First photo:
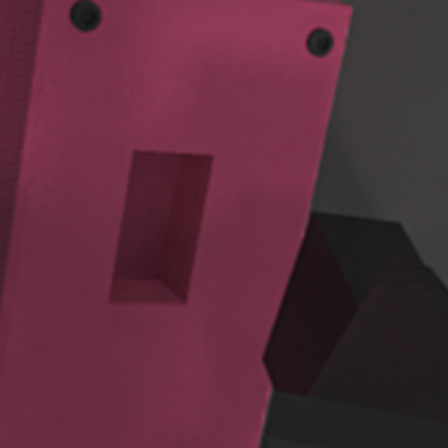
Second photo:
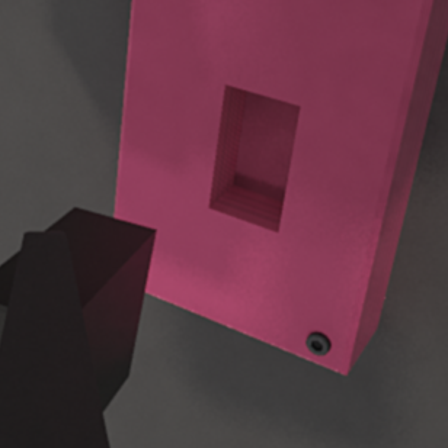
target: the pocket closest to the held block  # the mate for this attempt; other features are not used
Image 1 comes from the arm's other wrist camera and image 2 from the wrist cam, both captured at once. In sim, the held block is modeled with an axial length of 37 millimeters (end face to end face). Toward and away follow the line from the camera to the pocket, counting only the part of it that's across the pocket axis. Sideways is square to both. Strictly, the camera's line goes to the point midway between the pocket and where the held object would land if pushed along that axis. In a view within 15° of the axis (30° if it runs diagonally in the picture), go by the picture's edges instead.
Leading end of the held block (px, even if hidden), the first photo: (328, 289)
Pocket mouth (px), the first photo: (160, 230)
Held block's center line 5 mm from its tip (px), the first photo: (339, 311)
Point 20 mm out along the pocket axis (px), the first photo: (220, 280)
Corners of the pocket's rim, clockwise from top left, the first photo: (133, 149), (214, 154), (186, 304), (107, 304)
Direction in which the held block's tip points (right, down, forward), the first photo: [-0.31, -0.62, 0.72]
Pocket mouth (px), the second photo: (252, 159)
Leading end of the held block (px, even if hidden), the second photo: (103, 290)
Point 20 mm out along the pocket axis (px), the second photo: (198, 209)
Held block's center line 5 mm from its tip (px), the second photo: (92, 303)
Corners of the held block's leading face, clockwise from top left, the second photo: (79, 210), (153, 230), (127, 370), (56, 347)
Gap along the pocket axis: 3.92 cm
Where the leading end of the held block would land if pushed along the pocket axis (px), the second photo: (219, 184)
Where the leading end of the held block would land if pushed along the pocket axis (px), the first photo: (199, 189)

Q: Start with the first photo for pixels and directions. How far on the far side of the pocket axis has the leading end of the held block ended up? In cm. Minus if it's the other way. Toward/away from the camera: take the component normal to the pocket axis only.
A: +0.07

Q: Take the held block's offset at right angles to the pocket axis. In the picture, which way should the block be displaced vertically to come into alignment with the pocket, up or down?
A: Down

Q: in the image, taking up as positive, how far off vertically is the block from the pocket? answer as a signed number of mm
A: +8.4 mm

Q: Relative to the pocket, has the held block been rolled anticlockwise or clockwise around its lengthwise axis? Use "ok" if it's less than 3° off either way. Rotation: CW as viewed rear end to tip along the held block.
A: ok

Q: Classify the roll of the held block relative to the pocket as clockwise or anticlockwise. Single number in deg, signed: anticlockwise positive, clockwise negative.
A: 0

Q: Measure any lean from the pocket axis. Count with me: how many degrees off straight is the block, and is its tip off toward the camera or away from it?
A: 2 degrees, away from the camera.

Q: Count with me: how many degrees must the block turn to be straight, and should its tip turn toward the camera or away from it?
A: 2 degrees, toward the camera.

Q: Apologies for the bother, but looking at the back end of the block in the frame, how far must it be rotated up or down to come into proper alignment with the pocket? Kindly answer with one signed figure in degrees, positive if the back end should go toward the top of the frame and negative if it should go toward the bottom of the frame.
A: +17°

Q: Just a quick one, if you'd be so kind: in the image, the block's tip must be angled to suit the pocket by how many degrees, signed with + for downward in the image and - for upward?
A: +17°

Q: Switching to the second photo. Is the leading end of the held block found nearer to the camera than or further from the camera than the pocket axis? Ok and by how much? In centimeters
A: Further, 0.84 cm

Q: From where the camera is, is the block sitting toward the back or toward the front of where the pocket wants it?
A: back
